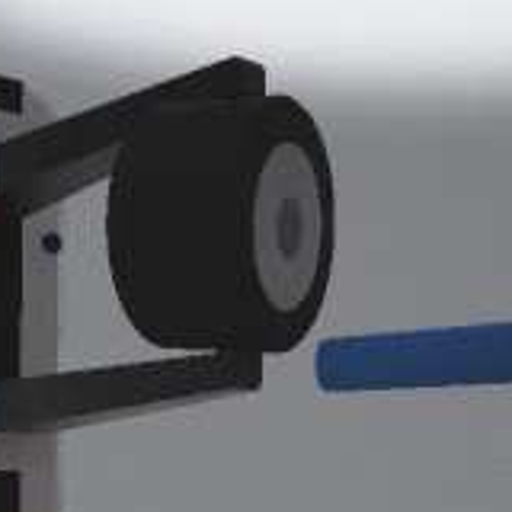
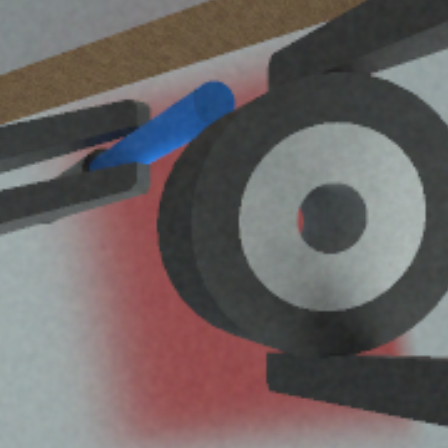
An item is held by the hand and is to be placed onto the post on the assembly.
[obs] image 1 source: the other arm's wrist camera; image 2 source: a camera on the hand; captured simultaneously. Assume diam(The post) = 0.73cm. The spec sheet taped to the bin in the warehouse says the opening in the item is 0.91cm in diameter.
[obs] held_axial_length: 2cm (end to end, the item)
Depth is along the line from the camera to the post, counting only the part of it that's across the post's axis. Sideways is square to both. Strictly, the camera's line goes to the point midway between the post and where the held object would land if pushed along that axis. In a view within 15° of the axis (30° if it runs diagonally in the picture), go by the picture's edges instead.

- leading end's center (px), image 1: (289, 228)
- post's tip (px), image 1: (328, 365)
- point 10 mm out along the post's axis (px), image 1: (266, 370)
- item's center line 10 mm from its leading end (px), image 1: (228, 229)
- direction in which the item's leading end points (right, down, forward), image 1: [0.85, 0.11, -0.51]
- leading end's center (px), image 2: (273, 223)
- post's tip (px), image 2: (214, 103)
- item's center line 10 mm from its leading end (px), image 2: (300, 221)
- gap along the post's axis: 10 mm
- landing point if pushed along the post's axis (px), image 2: (242, 231)
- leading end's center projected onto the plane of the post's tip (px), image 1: (348, 217)

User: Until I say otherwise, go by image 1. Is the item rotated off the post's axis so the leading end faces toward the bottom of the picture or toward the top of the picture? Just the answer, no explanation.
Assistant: down

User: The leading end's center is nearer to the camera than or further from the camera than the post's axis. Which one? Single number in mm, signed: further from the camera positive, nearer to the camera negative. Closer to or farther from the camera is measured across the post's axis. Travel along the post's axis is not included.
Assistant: 9

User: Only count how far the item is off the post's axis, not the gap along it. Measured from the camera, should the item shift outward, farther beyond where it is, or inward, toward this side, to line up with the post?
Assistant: Inward

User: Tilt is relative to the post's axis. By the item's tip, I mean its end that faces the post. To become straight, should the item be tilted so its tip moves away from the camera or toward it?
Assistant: It should be tilted so its tip moves toward the camera.

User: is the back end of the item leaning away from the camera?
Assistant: no

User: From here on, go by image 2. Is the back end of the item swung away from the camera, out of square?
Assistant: No

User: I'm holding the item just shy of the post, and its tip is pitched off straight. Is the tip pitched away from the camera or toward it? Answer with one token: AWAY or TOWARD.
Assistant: AWAY

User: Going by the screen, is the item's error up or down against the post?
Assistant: The error is down on the screen.

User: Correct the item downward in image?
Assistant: No
